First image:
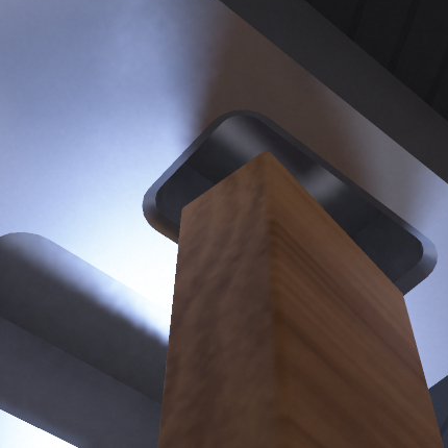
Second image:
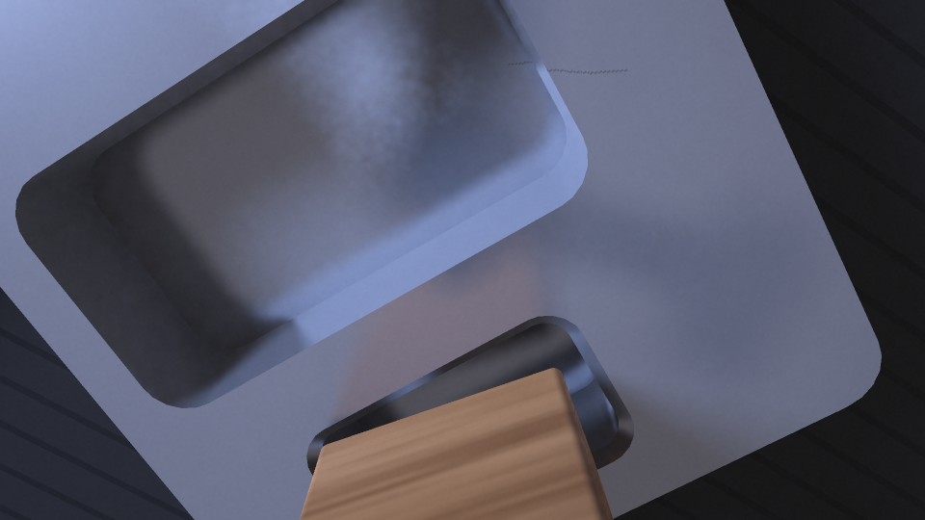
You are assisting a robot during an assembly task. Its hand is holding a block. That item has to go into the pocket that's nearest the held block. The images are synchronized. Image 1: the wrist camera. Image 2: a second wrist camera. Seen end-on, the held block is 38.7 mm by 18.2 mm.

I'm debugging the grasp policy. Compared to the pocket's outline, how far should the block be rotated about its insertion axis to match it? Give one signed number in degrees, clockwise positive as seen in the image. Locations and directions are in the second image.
-10°

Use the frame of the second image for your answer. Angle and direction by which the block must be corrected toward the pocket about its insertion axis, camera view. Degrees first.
10° counterclockwise

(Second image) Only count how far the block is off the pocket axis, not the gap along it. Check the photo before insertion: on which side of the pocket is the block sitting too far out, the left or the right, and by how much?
The left, 1.8 mm
